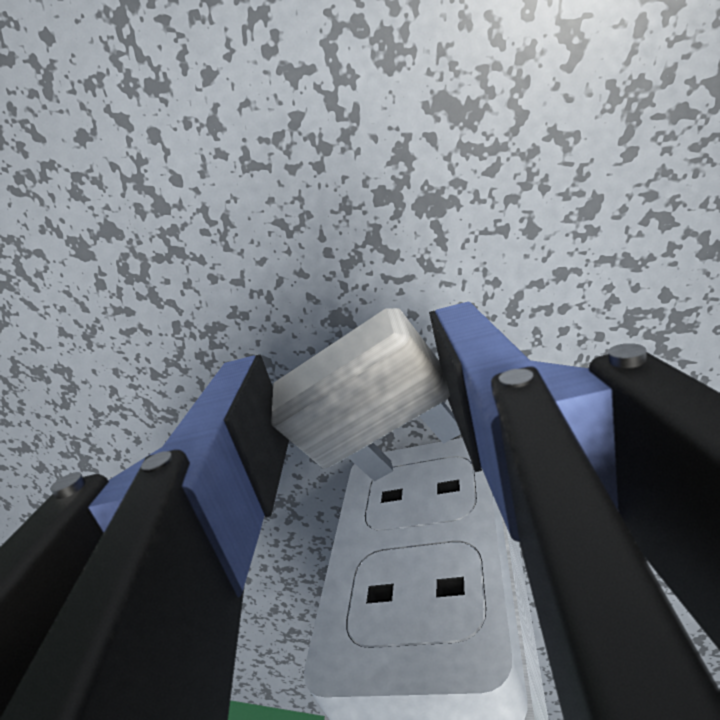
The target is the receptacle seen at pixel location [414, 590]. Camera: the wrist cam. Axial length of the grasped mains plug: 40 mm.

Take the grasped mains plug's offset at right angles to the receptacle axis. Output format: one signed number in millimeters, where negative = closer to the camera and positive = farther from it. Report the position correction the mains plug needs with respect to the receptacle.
-4

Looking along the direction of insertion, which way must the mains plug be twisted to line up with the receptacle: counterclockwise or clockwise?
clockwise

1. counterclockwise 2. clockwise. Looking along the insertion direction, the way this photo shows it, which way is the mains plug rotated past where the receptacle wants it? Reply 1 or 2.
1

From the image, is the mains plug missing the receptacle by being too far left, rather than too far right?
No

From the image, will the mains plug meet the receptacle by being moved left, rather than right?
Yes

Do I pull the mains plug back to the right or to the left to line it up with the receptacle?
left

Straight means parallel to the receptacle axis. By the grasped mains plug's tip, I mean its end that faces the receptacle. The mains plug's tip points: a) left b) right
b

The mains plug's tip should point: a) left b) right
a

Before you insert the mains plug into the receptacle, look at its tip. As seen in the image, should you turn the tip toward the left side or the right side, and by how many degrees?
The left side, 17 degrees

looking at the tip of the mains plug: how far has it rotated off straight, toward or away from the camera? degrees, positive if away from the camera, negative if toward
+8°

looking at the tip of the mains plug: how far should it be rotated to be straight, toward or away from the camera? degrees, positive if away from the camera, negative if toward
-8°
